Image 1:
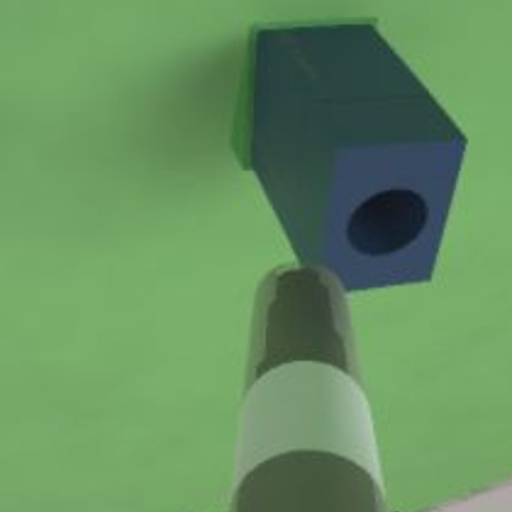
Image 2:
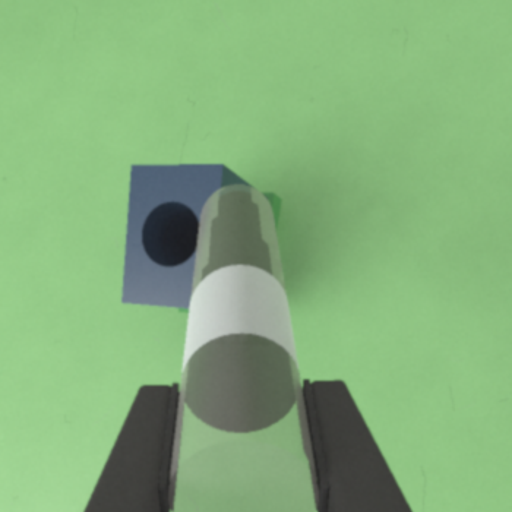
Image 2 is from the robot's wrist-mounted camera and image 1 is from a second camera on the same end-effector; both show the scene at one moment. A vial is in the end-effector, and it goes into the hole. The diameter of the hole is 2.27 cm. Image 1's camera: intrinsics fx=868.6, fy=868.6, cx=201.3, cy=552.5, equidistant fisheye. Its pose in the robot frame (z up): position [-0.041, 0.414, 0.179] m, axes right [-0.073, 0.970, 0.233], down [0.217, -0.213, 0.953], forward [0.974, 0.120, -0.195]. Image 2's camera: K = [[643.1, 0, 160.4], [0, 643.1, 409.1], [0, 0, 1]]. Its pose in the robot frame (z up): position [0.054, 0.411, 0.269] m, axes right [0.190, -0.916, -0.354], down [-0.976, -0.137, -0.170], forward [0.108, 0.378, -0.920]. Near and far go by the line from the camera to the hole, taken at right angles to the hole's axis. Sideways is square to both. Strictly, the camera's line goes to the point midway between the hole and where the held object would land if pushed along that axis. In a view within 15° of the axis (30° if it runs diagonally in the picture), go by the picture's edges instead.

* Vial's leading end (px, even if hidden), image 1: (300, 304)
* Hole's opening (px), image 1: (387, 223)
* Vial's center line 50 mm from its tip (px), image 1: (304, 391)
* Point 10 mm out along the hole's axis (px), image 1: (402, 247)
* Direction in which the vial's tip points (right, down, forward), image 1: [0.09, -0.57, 0.82]
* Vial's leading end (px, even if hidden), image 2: (236, 220)
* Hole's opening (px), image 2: (170, 234)
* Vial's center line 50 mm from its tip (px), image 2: (238, 288)
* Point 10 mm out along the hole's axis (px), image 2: (159, 230)
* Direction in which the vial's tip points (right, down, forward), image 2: [0.09, -0.57, 0.82]
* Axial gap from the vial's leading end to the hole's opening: 22.1 mm
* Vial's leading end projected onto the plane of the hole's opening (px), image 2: (255, 230)
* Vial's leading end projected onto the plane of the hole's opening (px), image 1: (272, 244)
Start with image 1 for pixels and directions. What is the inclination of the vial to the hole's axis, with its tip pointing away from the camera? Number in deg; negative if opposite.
+32.0
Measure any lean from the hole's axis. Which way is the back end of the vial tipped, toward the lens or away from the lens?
Toward the lens
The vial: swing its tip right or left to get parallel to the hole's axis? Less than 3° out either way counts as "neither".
Left
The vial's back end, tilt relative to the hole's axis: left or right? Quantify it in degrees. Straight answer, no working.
Left, 4.0°
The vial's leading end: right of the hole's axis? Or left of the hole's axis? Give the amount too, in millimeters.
Left, 28.5 mm
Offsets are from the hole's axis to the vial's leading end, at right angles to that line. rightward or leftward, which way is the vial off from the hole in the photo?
leftward
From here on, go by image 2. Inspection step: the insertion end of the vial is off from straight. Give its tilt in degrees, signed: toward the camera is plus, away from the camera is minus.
-26.9°
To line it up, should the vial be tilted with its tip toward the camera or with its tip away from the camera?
Tilt it 26.9° with its tip toward the camera.
